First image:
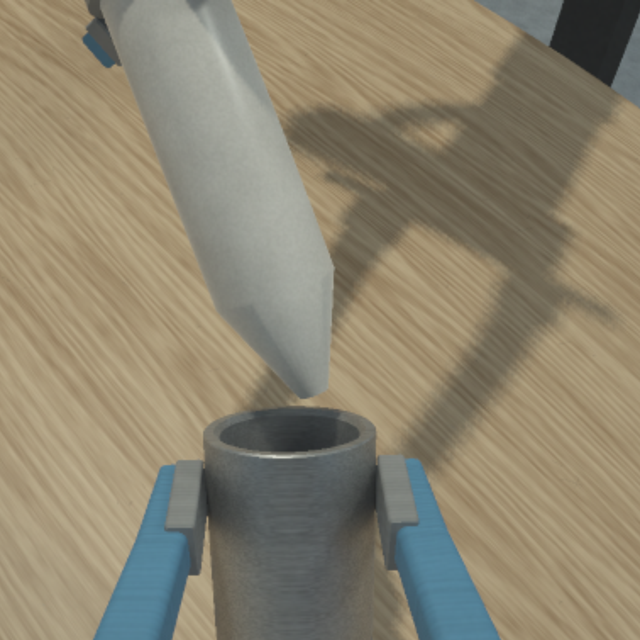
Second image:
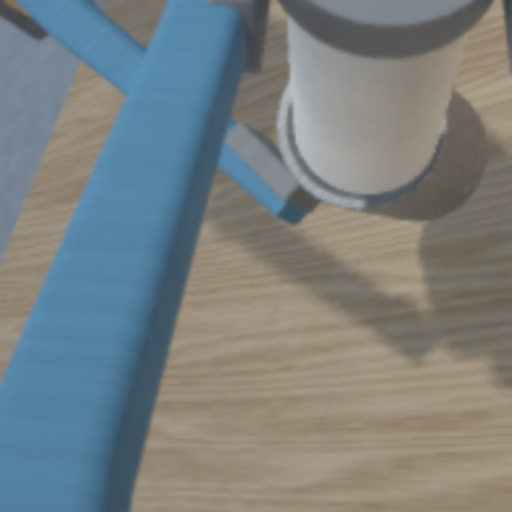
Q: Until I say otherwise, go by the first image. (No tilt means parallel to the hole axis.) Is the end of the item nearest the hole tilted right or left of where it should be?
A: right

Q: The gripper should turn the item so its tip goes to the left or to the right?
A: So the tip goes to the left.

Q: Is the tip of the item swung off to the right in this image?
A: Yes.

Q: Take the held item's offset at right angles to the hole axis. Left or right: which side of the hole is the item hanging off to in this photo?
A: right

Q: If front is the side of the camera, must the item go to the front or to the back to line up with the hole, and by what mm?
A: To the front, 7.7 mm.

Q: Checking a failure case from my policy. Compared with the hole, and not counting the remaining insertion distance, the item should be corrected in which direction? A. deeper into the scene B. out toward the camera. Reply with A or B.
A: B

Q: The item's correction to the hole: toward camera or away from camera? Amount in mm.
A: Toward camera, 7.7 mm.

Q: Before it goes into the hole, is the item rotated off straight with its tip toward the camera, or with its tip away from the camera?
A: It's rotated with its tip toward the camera.

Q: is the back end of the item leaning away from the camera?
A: yes
